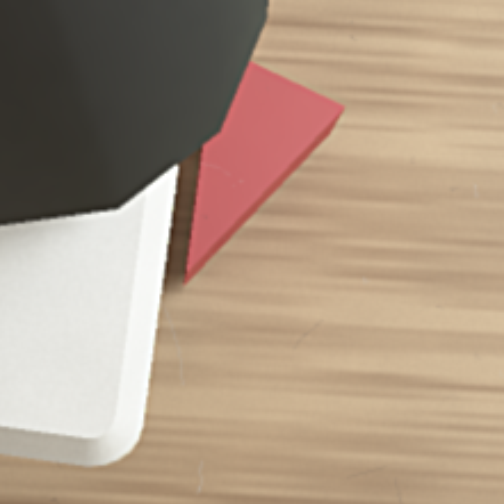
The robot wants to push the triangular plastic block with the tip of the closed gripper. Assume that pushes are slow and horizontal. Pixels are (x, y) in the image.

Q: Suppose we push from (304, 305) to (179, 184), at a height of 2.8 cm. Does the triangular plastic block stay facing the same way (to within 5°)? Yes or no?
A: No
